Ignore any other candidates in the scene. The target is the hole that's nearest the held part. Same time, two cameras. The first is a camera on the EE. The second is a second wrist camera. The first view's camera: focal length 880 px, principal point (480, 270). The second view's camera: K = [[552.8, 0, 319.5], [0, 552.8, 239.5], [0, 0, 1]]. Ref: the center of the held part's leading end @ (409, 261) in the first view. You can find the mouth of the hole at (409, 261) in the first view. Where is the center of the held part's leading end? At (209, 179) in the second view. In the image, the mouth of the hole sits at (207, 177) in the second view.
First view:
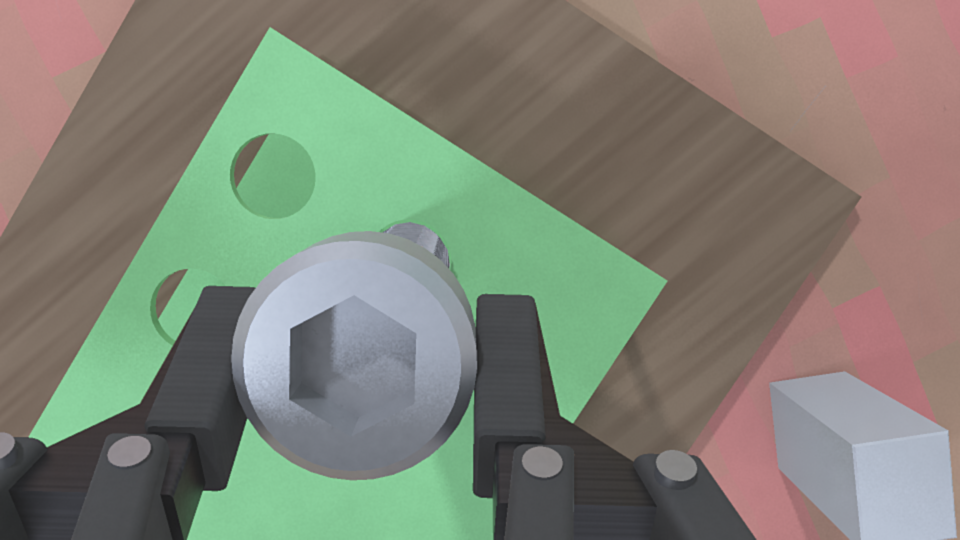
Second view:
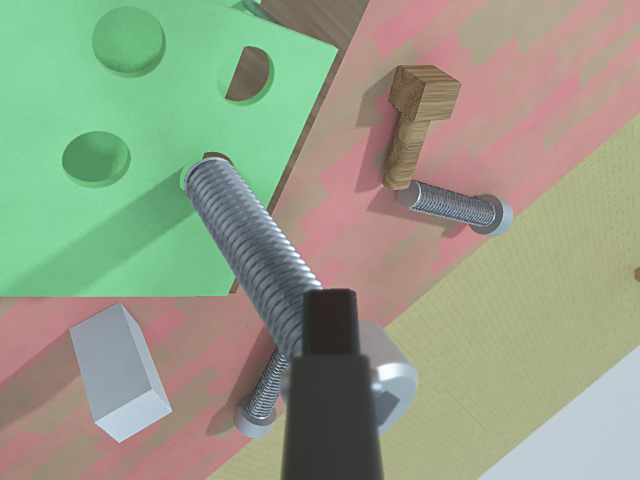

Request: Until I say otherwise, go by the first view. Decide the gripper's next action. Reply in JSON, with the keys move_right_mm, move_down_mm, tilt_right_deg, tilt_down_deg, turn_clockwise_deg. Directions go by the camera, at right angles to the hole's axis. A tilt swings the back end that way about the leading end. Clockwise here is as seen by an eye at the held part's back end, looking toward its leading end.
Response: {"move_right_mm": -0.1, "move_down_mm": 0.0, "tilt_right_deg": 0, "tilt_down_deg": 0, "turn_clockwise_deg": 0}
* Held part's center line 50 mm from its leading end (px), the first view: (391, 294)
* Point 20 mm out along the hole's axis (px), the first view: (403, 272)
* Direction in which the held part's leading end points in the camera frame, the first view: [-0.01, -0.13, 0.99]
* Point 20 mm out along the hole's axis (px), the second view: (228, 207)
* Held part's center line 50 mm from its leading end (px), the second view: (267, 265)
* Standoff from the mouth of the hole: 1.5 mm
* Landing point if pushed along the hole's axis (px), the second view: (207, 177)
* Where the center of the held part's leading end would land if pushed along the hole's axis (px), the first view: (409, 261)
